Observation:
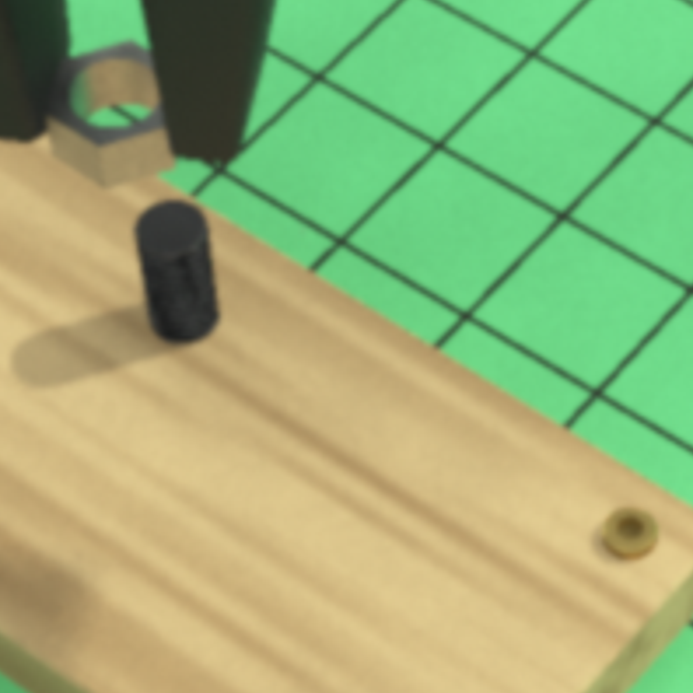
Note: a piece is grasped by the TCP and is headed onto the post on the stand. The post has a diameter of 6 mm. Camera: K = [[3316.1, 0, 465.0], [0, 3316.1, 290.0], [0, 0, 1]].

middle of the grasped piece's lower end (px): [121, 137]
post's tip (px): [170, 225]
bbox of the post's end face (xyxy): [134, 197, 207, 254]
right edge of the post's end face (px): [207, 220]
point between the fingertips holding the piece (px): [120, 101]
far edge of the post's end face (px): [166, 198]
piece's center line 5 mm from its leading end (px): [115, 93]
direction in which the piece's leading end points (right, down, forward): [0.02, 0.63, 0.78]
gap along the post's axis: 10 mm
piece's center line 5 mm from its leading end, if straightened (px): [114, 93]
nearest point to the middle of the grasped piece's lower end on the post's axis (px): [158, 141]
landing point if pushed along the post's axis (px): [135, 222]
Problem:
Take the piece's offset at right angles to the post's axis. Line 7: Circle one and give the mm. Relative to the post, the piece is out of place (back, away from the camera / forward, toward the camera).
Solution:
Back, away from the camera, 1 mm
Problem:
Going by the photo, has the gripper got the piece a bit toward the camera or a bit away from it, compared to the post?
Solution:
A bit away from the camera, 1 mm.
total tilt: 0°
